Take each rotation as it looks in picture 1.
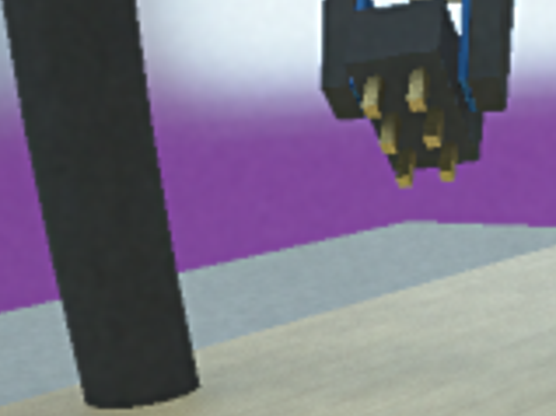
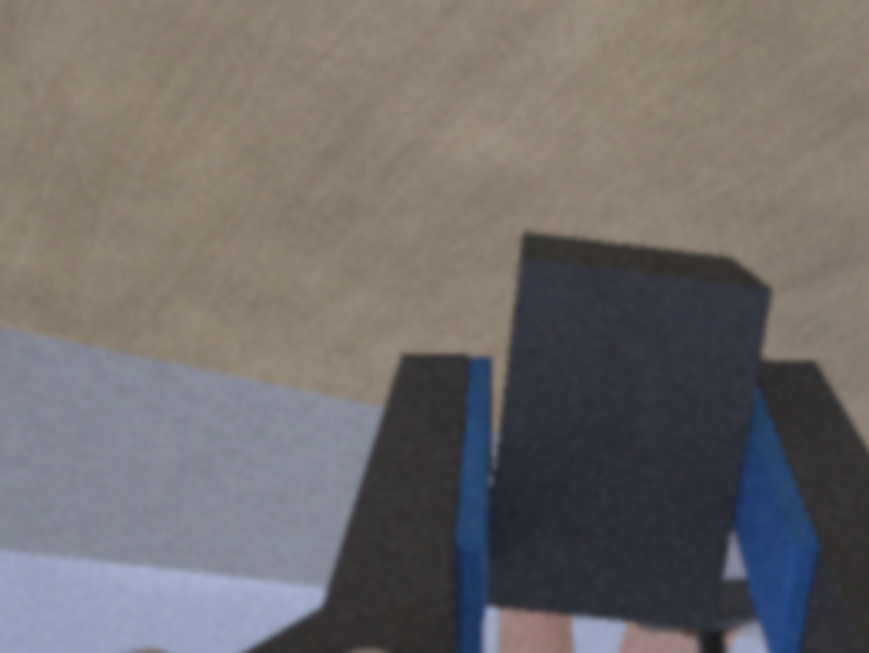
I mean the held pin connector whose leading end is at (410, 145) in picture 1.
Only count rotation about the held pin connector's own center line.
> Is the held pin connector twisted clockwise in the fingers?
no
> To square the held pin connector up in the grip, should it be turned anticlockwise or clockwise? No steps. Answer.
clockwise
